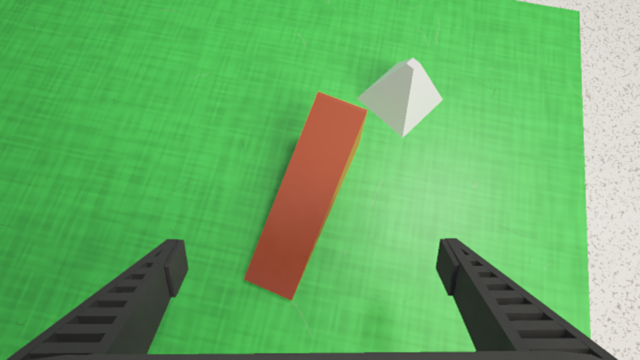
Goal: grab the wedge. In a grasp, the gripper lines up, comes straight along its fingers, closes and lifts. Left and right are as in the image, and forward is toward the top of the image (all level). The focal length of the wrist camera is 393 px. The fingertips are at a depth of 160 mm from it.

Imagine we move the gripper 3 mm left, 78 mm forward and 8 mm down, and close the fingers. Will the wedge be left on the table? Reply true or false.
true

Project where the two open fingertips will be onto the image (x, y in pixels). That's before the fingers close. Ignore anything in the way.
(204, 99) and (410, 99)
